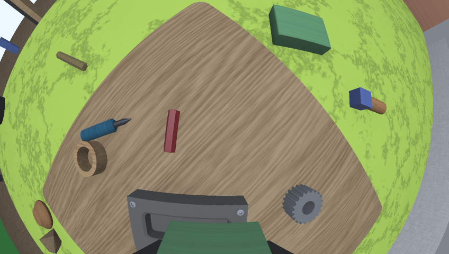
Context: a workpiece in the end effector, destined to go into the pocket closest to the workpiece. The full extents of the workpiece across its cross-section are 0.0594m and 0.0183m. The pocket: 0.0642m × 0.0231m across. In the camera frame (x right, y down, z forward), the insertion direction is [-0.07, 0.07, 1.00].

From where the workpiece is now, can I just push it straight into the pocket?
Not yet. Tilt the workpiece's rear end 7 degrees closer to the camera, pivoting on its leading end. Shift the workpiece 20 mm left and 9 mm farther from the camera. Then guide it straight in.
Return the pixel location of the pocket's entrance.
(185, 231)
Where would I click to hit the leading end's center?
(214, 233)
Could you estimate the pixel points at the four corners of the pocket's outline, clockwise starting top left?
(143, 213), (229, 220), (228, 244), (147, 238)
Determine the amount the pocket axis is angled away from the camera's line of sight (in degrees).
35 degrees
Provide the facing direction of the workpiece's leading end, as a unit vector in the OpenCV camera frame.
[-0.05, -0.05, 1.00]
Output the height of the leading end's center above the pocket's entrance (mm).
9 mm
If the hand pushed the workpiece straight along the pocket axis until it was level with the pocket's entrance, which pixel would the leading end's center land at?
(214, 226)
